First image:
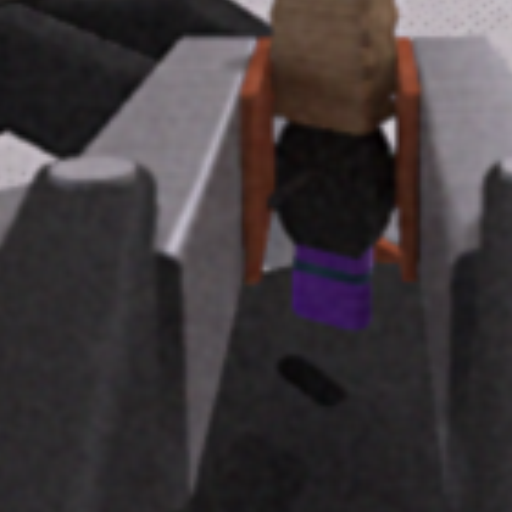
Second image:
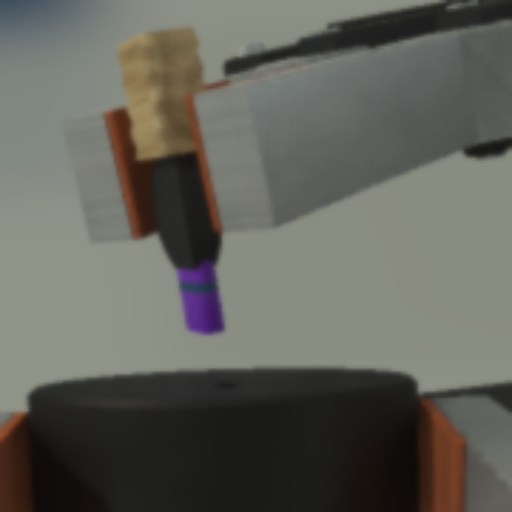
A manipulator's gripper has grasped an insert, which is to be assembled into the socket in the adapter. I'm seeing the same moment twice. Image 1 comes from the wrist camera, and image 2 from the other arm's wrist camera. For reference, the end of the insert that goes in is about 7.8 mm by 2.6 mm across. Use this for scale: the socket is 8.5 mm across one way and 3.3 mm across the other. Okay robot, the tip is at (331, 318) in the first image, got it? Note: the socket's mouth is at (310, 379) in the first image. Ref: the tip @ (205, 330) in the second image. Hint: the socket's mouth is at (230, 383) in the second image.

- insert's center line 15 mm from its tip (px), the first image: (333, 167)
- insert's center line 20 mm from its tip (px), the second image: (175, 154)
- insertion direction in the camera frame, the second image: [0.04, 1.00, 0.04]
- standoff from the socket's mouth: 6 mm
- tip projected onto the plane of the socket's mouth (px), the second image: (207, 384)
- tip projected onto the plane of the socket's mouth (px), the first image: (332, 369)
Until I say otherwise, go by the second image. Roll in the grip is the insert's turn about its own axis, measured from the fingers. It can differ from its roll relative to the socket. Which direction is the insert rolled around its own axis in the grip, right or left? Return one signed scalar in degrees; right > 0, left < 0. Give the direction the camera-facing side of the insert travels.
-29
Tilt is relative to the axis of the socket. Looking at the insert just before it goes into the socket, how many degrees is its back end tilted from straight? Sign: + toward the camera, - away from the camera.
+7°
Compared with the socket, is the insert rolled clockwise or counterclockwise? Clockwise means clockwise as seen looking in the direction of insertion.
counterclockwise
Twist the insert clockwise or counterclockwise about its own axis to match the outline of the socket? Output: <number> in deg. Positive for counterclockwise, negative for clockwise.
-22
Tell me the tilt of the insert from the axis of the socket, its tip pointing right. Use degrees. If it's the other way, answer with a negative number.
7
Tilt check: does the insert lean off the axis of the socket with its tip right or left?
right
